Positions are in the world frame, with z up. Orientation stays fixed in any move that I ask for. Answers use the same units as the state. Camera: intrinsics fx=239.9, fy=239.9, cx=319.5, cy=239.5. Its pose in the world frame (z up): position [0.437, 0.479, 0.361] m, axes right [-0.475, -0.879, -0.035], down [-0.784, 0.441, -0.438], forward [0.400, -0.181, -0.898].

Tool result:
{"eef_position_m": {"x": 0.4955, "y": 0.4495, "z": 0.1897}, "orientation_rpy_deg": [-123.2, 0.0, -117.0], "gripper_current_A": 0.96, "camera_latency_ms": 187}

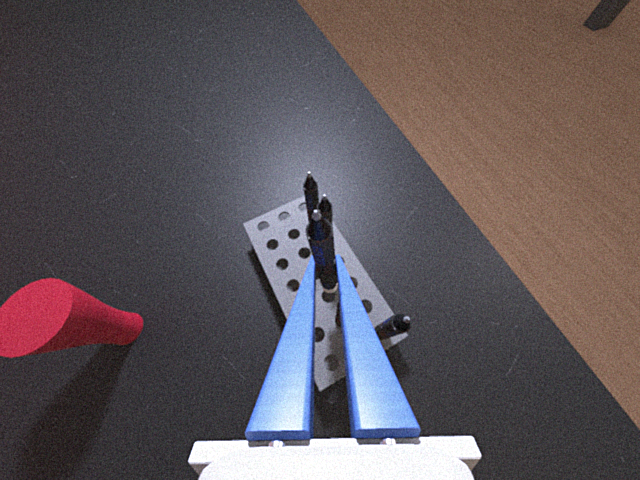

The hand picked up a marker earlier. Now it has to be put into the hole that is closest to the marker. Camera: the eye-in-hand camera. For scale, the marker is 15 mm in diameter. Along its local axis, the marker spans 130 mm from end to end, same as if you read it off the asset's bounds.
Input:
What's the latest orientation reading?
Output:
[-123.2, 0.0, -117.0]
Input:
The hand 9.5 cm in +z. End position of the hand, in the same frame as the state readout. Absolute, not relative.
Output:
{"x": 0.4955, "y": 0.4495, "z": 0.2847}
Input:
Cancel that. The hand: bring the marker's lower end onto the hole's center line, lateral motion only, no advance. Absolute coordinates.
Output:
{"x": 0.4966, "y": 0.4506, "z": 0.1897}
